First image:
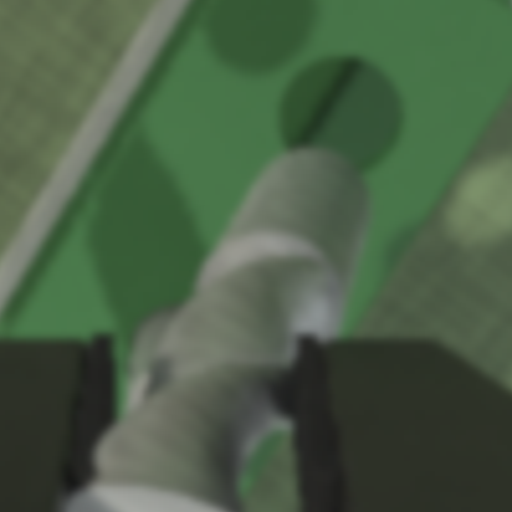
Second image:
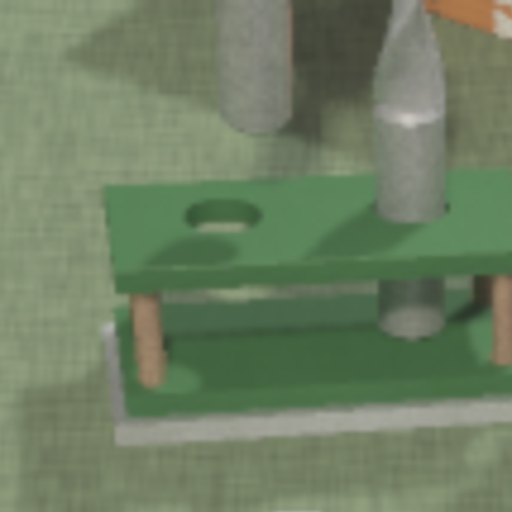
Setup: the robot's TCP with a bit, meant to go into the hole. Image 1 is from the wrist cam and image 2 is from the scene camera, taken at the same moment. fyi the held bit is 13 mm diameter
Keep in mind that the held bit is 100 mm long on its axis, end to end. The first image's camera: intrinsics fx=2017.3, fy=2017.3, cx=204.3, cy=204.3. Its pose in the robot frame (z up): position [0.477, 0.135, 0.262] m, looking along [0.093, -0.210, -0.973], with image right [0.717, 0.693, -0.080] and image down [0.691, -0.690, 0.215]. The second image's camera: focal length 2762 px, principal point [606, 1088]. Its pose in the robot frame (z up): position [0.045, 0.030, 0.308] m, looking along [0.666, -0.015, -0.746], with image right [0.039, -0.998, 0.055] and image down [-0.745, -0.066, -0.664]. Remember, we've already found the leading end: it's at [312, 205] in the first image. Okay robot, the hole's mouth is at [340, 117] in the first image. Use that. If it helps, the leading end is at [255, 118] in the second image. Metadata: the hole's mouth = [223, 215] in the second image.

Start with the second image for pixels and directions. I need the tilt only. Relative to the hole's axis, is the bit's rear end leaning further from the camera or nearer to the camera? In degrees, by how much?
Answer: 8.6° nearer

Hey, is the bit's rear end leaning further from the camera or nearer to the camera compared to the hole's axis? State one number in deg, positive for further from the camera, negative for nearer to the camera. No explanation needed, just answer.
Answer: -8.6

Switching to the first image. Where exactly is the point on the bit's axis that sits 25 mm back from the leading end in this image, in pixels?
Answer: [289, 257]

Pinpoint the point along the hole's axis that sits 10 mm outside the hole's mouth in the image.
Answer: [346, 137]

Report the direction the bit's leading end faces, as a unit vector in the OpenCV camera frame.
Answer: [0.14, -0.20, 0.97]

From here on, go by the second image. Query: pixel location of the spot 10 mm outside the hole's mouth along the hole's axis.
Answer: [219, 164]

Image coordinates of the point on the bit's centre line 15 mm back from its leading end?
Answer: [254, 43]

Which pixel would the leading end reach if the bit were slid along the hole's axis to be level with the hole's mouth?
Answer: [260, 215]

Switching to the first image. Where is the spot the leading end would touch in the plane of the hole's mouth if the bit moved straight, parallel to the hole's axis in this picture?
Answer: [304, 163]
